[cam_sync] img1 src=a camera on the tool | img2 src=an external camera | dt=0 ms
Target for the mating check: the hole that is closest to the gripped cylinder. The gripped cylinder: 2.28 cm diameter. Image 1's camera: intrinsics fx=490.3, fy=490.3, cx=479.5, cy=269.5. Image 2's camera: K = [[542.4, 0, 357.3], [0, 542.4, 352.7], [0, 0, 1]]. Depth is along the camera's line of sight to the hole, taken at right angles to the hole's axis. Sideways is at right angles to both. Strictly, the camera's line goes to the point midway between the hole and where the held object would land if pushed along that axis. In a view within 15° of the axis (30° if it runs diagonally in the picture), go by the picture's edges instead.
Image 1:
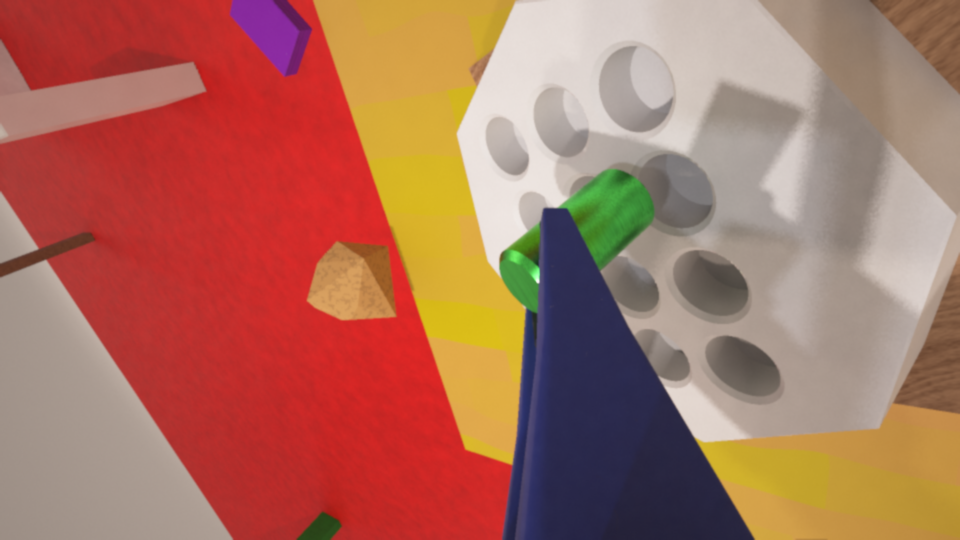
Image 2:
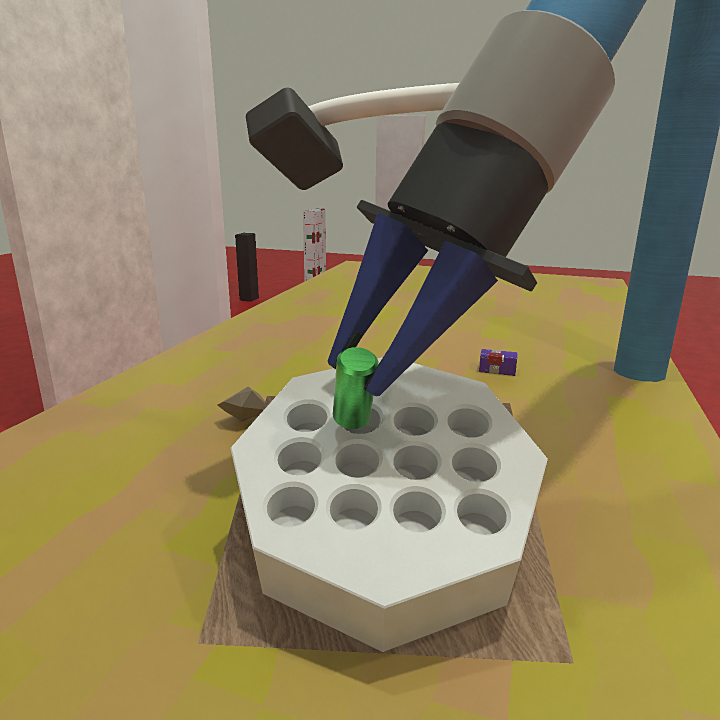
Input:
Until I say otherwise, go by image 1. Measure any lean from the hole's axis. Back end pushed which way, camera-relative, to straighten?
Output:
Toward the camera.
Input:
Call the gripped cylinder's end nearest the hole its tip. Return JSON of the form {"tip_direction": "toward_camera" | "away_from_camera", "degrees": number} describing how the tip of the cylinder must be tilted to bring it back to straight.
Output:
{"tip_direction": "away_from_camera", "degrees": 6}
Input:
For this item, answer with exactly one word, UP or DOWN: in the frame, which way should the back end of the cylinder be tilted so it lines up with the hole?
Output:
UP
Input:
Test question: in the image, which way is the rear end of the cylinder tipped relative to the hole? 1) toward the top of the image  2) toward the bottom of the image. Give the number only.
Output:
2
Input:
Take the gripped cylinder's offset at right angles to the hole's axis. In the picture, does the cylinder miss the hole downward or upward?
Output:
It misses upward in the picture.
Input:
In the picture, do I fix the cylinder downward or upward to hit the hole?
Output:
Fix it downward in the picture.
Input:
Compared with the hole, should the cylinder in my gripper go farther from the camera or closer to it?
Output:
It should go closer to the camera.
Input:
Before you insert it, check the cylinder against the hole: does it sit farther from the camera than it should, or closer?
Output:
Farther
